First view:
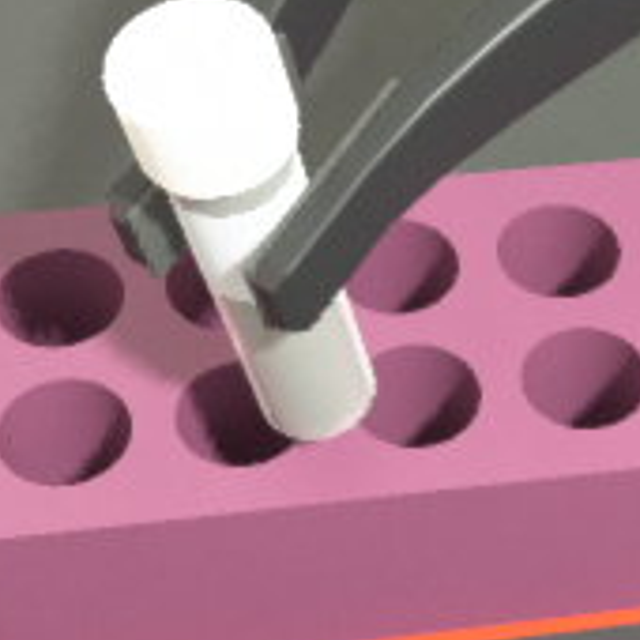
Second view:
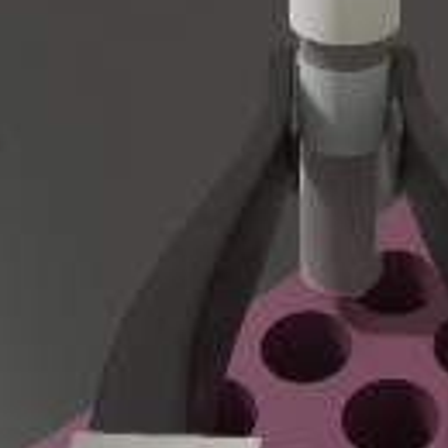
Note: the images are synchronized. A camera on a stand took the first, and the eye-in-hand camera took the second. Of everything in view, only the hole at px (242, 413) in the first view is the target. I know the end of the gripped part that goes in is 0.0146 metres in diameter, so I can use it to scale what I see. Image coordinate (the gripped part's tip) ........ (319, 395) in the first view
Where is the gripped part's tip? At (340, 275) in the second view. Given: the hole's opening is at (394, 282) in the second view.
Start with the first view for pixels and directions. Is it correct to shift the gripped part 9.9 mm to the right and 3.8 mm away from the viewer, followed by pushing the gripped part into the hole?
Not yet. That move goes the wrong way. Tilt the gripped part's tail end 9 degrees to the right and 4 degrees away from the viewer, pivoting on its tip. Shift the gripped part 9.9 mm to the left and 3.8 mm away from the viewer. Then slide it straight in.
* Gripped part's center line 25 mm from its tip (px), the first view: (274, 280)
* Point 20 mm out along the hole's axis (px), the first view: (227, 314)
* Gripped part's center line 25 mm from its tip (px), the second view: (342, 164)
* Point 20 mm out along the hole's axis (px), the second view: (391, 208)
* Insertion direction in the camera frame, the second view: [0.06, 0.80, 0.59]
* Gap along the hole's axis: 6.9 mm
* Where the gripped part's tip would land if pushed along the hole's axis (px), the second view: (343, 299)
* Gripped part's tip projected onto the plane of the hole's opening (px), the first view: (322, 427)
